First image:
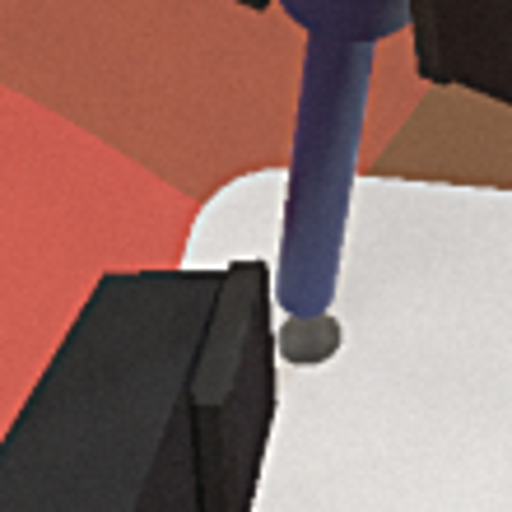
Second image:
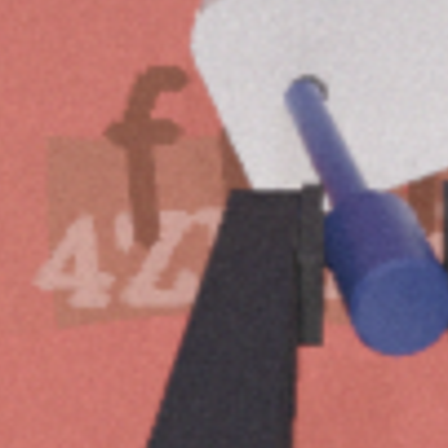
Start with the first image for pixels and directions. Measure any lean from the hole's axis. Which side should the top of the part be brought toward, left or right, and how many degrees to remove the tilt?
Left, 10°
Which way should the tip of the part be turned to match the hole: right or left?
Right
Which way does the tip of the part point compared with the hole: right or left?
Left
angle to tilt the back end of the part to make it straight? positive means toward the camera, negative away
-7°
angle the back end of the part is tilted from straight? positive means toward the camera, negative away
+7°
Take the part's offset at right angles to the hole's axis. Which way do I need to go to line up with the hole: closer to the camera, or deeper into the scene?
Closer to the camera.
